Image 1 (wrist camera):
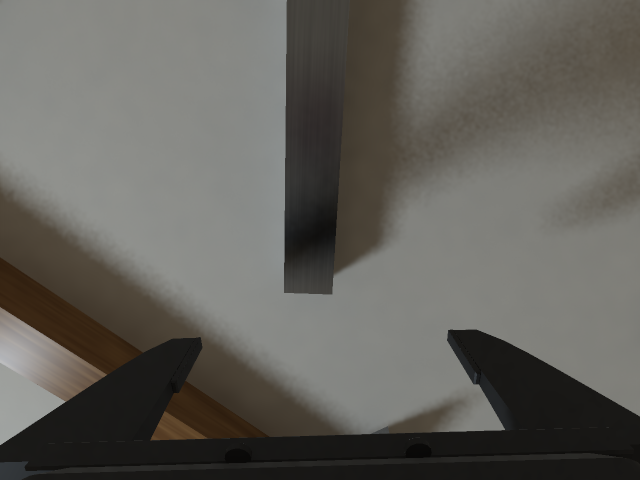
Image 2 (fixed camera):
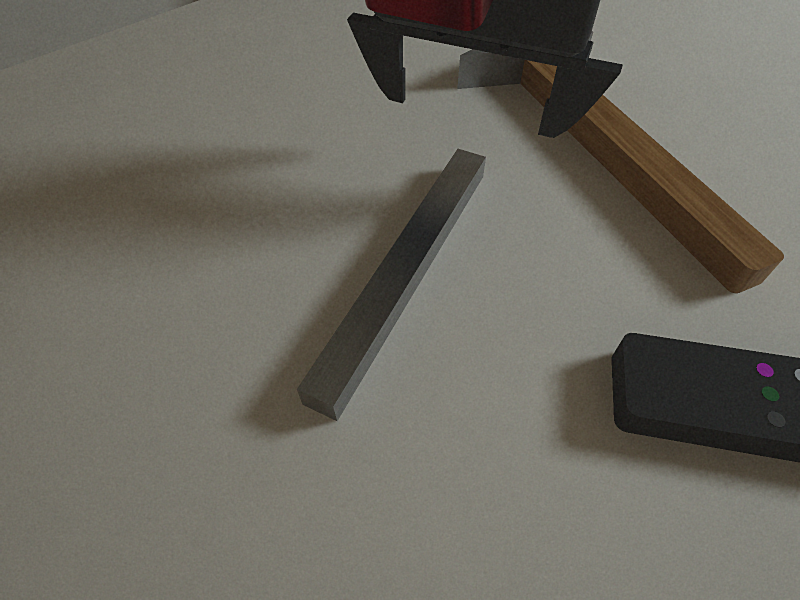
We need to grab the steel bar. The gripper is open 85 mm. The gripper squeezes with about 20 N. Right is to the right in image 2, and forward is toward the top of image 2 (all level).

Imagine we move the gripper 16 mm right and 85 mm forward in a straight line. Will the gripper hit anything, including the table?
No
